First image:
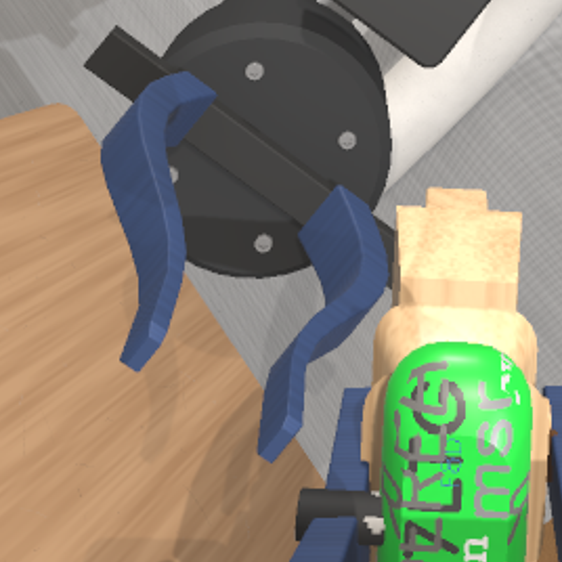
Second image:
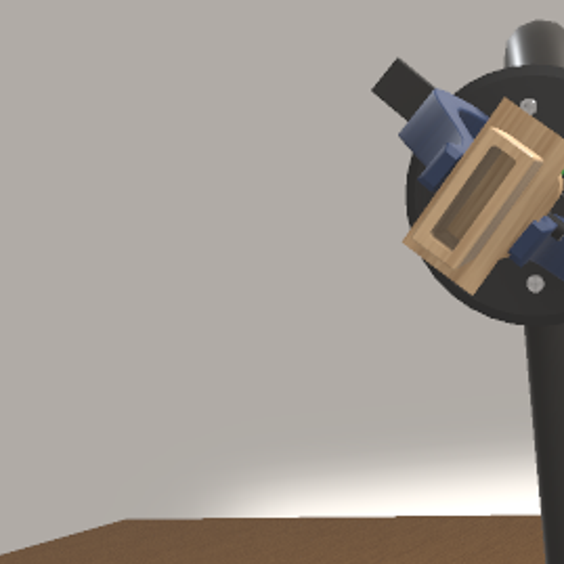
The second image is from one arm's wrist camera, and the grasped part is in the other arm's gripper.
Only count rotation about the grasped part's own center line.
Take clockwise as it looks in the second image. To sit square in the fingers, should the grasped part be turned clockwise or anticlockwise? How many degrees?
Clockwise, 3.7°
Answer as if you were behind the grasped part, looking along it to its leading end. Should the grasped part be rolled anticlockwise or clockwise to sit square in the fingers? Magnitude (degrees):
Anticlockwise, 3.7°
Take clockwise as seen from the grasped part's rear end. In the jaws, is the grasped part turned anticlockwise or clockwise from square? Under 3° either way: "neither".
Clockwise
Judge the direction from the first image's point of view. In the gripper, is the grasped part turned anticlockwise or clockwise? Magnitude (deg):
Clockwise, 3.7°
